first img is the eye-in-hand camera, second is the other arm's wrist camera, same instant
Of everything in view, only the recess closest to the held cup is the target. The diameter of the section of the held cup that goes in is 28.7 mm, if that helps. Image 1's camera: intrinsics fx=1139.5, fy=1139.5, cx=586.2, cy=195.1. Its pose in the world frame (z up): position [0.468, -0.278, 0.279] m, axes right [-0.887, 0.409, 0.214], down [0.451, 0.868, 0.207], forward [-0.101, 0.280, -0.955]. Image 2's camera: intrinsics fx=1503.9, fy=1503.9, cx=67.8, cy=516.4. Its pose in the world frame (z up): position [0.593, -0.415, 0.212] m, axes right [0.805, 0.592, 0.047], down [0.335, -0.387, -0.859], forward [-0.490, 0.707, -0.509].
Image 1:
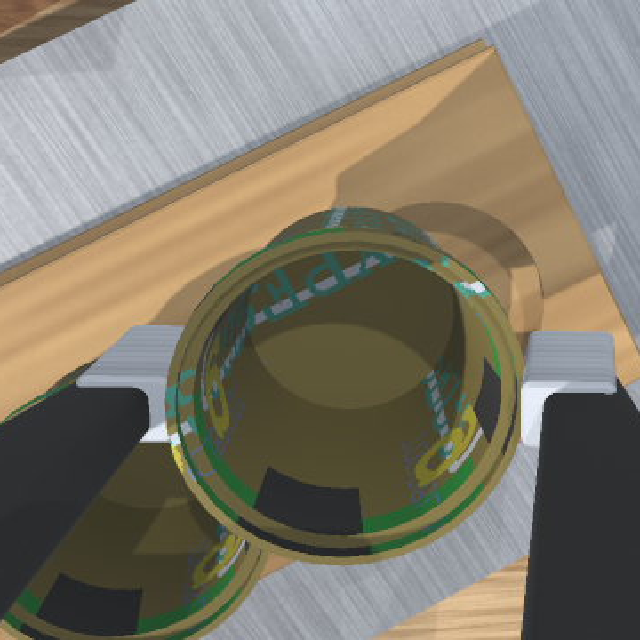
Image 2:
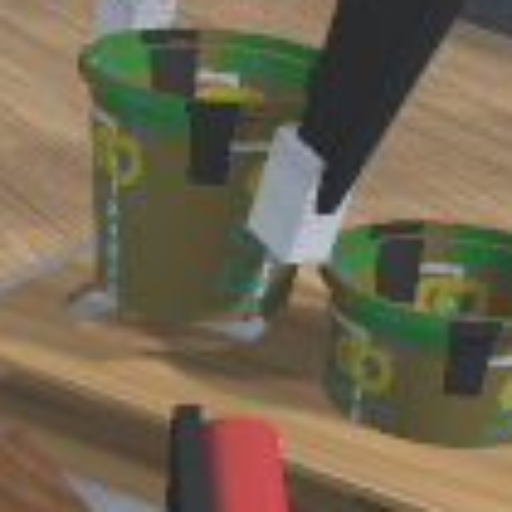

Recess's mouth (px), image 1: (435, 309)
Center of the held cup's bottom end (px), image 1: (352, 311)
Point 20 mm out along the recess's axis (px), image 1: (448, 357)
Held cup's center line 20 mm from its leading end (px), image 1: (351, 364)
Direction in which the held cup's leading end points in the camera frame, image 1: [-0.19, -0.21, 0.96]
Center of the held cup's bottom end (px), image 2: (193, 282)
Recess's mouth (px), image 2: (166, 309)
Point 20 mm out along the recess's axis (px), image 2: (177, 185)
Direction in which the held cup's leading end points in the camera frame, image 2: [-0.06, 0.85, 0.53]
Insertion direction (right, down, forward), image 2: [-0.05, 0.86, 0.51]
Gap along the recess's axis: 9 mm
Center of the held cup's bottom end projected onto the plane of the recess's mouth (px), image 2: (187, 341)
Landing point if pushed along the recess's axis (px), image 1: (351, 291)
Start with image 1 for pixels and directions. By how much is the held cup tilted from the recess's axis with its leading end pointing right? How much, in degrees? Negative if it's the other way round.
1
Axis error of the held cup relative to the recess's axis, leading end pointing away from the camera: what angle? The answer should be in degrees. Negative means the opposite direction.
0
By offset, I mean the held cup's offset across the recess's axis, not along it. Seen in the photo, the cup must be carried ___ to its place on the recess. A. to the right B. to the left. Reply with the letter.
A
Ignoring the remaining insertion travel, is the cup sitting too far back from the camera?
No.
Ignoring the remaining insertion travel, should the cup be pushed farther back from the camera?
Yes.
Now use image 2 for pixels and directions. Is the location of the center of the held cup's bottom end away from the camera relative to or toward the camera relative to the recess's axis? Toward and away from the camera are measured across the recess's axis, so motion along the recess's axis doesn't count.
Toward
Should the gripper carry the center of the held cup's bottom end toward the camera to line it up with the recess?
No
